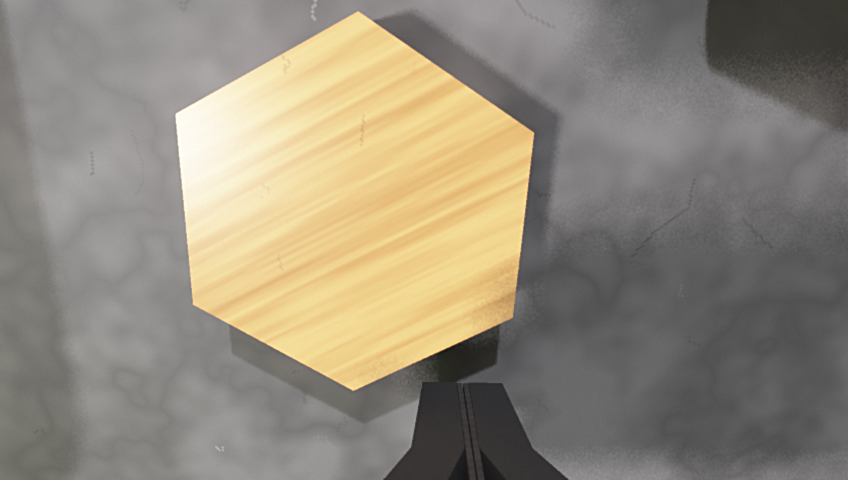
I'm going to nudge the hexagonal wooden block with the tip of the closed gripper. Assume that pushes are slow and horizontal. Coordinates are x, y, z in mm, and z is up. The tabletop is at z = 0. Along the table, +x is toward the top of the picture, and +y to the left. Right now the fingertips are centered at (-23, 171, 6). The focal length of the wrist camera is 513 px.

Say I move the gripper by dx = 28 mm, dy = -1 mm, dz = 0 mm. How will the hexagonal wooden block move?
It slides, and turns counterclockwise by about 15° (seen from above).

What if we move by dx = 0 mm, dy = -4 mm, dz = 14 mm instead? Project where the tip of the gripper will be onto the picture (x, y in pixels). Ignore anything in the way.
(492, 456)

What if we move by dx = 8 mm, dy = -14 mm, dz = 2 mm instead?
(535, 374)

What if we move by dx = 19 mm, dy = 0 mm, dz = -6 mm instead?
(460, 304)
